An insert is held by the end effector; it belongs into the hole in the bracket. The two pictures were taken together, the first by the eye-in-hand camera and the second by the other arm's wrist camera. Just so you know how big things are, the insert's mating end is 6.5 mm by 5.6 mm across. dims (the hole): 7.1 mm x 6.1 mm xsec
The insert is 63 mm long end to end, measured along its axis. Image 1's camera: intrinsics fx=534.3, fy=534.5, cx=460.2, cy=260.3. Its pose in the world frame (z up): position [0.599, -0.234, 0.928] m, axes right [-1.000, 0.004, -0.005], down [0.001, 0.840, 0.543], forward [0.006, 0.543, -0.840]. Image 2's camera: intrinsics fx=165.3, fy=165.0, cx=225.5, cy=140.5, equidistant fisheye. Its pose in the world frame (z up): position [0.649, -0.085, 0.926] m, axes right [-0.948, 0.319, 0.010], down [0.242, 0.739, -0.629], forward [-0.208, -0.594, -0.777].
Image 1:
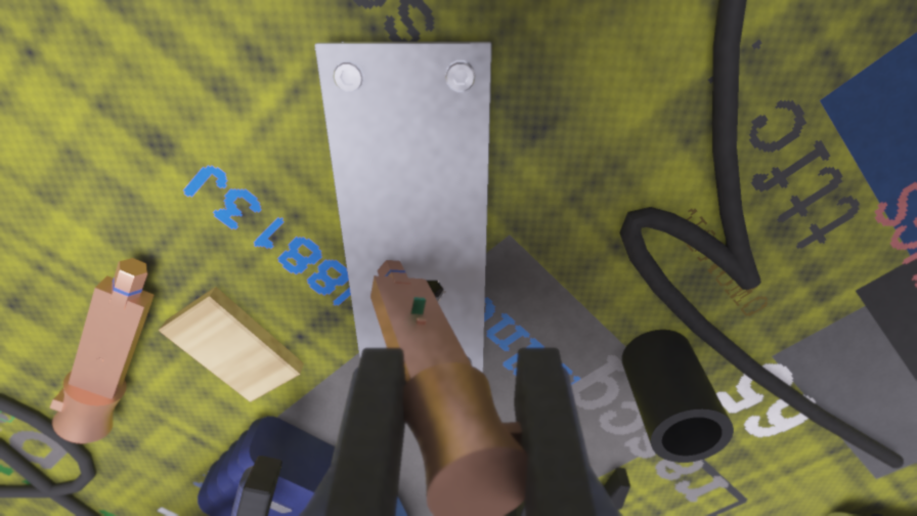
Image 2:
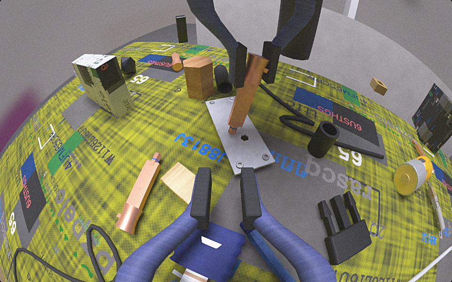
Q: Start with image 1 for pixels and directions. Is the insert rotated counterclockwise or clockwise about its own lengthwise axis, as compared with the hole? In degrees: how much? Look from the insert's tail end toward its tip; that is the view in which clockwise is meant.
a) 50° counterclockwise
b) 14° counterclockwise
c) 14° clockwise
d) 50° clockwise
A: c

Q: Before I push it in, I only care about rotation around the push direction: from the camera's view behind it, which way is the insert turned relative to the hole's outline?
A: Clockwise

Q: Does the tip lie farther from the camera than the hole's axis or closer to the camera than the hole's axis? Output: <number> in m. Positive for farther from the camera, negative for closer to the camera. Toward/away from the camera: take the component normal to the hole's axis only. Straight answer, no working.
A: -0.0052

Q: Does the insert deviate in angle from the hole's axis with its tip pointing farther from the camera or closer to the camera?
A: farther

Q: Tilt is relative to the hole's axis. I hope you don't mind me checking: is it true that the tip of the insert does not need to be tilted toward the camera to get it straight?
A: No

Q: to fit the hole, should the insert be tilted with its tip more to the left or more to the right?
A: right

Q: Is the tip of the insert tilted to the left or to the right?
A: The tip is tilted to the left.

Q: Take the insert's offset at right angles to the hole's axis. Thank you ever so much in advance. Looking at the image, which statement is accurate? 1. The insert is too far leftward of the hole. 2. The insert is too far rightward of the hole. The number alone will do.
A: 1

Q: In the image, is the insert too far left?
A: Yes
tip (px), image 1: [390, 271]
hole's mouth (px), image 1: [430, 291]
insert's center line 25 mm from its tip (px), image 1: [415, 329]
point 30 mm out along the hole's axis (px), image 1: [421, 385]
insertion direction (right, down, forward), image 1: [0.00, -0.54, 0.84]
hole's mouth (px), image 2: [244, 137]
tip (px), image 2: [231, 132]
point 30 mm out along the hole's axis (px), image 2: [248, 108]
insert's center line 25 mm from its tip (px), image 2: [241, 105]
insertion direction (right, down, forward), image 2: [-0.01, 0.63, 0.78]
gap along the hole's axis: 0.0014 m
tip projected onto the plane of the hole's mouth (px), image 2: [231, 133]
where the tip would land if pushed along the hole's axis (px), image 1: [391, 267]

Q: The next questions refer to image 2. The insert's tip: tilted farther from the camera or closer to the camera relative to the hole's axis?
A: closer

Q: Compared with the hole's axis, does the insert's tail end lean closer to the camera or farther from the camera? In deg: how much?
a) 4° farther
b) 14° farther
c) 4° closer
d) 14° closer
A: b
